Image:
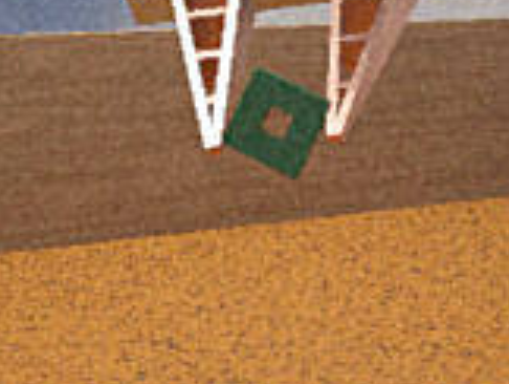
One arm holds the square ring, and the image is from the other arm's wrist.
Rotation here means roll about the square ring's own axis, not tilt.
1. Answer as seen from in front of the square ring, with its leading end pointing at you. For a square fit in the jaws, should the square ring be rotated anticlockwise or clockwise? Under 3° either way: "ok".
anticlockwise
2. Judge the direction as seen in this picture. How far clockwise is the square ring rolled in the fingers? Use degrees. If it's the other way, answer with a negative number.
32
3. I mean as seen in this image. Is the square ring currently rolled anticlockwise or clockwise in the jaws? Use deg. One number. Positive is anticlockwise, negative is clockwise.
-32
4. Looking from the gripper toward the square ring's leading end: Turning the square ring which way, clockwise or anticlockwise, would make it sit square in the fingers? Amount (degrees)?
clockwise, 32°
